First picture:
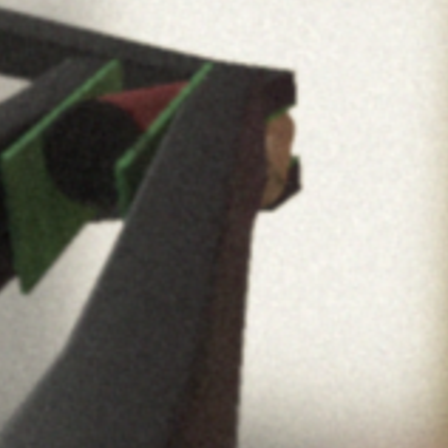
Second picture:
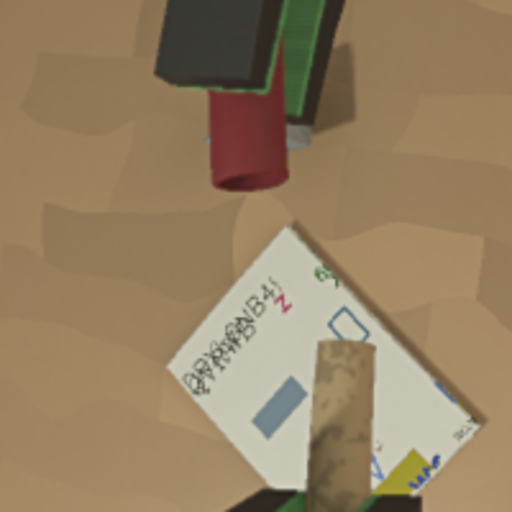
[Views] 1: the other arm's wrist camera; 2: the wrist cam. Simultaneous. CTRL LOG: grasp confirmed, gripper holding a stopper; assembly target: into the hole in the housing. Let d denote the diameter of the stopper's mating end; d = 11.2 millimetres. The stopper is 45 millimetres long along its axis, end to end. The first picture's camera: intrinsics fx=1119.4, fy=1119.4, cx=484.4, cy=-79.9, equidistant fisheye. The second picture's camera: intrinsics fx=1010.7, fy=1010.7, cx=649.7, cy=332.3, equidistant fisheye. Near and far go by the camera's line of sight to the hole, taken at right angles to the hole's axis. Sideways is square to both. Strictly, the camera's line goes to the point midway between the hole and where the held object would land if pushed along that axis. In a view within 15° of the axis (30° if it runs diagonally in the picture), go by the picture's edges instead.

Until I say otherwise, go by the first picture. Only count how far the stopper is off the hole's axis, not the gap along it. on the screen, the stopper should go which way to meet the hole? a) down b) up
b
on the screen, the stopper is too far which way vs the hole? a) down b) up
a
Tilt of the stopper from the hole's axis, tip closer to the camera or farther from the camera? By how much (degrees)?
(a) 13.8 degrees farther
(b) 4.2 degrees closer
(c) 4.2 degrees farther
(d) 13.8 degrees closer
b
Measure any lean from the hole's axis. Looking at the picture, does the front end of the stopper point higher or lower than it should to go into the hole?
lower
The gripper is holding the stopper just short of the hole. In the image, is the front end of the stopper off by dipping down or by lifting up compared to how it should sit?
down
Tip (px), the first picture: (257, 181)
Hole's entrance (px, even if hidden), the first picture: (194, 122)
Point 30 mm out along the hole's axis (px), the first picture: (235, 109)
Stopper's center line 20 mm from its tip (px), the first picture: (264, 156)
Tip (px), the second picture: (346, 344)
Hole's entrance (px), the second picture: (250, 182)
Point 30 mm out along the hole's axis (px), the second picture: (263, 352)
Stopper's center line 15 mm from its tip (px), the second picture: (341, 431)
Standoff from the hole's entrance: 30 mm
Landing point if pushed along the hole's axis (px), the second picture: (331, 174)
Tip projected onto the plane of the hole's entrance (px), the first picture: (219, 205)
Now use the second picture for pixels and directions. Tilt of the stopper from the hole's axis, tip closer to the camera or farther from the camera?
Farther
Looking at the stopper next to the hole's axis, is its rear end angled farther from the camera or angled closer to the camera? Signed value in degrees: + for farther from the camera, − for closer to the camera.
-5.2
